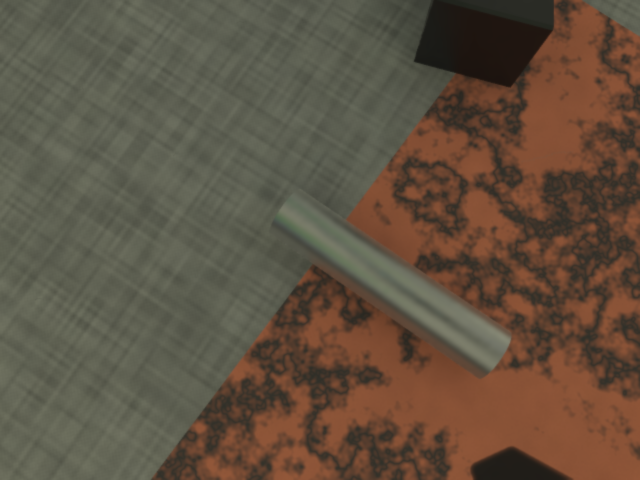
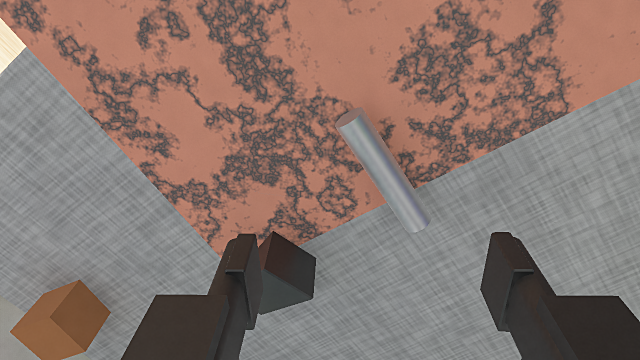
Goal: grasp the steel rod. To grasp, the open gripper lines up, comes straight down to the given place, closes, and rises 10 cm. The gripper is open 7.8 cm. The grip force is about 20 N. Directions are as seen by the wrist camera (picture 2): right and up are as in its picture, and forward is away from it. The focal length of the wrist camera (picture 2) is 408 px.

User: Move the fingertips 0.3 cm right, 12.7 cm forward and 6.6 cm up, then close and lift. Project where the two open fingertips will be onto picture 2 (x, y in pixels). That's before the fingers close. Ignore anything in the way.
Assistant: (292, 124) and (410, 122)

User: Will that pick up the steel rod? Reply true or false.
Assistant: false

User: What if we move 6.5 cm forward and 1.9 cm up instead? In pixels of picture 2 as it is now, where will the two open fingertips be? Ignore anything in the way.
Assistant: (278, 200) and (432, 199)

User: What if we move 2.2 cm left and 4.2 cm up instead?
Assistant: (198, 142) and (421, 139)

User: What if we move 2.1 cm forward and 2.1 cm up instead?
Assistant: (268, 201) and (463, 199)

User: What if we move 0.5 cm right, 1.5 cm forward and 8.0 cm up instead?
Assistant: (277, 51) and (480, 45)
